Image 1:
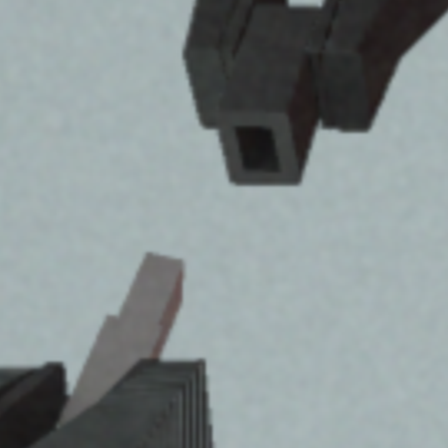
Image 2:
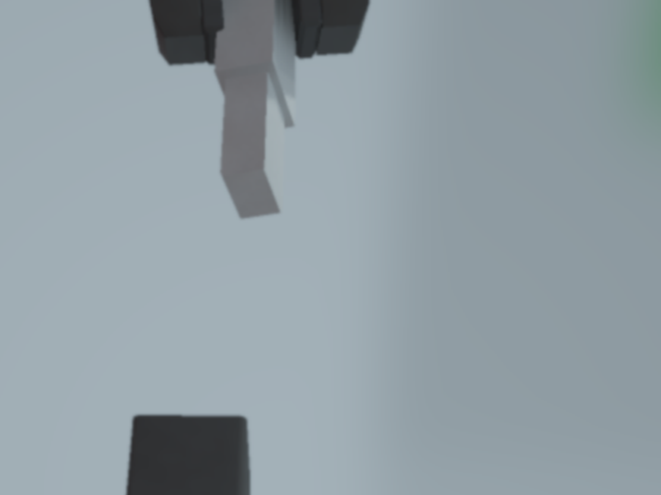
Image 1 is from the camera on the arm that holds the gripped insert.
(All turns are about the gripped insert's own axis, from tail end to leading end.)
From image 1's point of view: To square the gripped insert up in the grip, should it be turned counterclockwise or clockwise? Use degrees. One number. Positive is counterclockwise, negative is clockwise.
14
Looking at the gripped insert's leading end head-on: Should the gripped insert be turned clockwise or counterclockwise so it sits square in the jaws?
Clockwise
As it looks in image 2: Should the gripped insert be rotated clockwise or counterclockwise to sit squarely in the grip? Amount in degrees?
Clockwise, 14°
